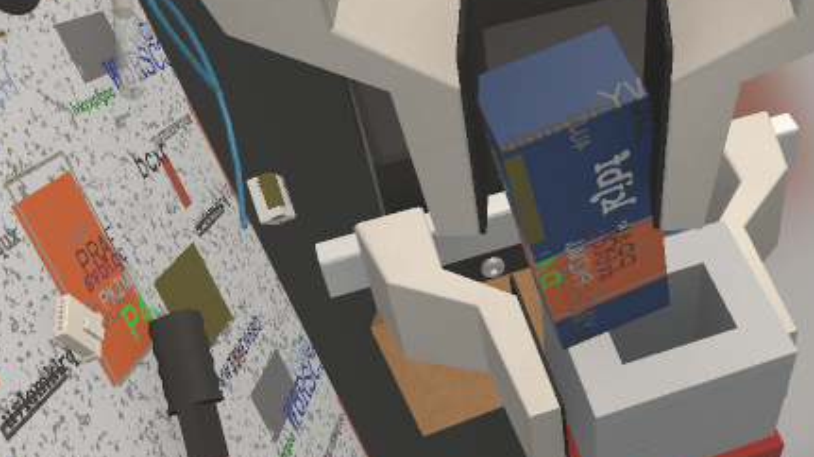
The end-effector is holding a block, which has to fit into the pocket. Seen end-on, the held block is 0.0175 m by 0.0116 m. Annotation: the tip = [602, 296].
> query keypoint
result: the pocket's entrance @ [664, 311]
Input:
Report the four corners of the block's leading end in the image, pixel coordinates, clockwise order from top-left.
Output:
[536, 287], [639, 244], [670, 305], [563, 350]
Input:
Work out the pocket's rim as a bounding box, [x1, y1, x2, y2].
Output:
[592, 262, 737, 364]
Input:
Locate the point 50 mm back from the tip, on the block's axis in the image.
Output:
[559, 101]
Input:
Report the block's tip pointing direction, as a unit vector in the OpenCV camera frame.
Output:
[0.13, 0.56, 0.82]
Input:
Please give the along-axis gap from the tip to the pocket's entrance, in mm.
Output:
3 mm
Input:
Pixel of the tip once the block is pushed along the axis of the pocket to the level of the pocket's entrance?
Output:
[602, 305]
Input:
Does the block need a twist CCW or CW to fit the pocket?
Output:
It needs a 2° twist CW.
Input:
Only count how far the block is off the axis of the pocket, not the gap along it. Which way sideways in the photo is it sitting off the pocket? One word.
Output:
left
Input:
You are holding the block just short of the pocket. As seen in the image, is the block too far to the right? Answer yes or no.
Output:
No
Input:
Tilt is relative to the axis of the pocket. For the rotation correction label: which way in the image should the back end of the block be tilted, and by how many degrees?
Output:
Right, 5°
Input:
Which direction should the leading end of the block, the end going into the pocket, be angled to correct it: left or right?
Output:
left
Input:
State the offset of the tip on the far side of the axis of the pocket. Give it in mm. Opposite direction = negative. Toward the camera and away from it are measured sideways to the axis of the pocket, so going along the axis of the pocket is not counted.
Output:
0
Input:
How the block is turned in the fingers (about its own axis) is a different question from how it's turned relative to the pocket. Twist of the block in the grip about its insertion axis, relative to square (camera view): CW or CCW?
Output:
CCW
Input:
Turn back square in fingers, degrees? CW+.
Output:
+20°
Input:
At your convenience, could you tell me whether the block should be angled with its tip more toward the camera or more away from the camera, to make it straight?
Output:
Toward
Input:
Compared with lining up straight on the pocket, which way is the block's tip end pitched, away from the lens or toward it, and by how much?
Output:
Away from the lens, 7°
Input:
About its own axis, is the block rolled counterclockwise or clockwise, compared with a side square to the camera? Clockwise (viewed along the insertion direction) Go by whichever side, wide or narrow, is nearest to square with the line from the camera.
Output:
counterclockwise
